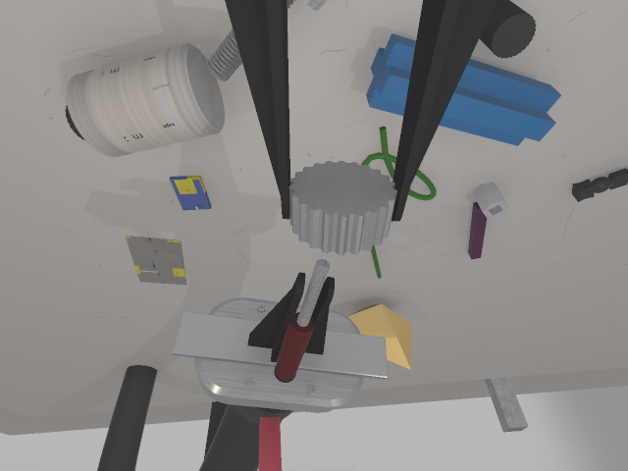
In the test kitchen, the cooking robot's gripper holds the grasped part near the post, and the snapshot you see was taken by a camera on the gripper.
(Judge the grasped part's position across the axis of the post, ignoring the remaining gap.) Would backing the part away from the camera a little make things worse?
Yes
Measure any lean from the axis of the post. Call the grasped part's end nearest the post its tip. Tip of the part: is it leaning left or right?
Right.
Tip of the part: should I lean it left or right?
Left.
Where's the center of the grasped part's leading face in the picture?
(339, 221)
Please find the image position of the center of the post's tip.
(323, 263)
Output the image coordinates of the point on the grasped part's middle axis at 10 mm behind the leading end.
(341, 196)
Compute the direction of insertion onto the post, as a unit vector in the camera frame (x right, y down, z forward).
[-0.22, 0.72, 0.66]
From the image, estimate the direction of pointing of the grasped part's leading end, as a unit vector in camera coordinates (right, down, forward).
[-0.02, 0.78, 0.62]
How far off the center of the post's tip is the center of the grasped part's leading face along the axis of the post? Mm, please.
17.6 mm
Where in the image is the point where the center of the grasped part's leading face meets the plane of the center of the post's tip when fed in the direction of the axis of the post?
(326, 257)
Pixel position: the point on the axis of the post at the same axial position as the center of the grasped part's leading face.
(336, 227)
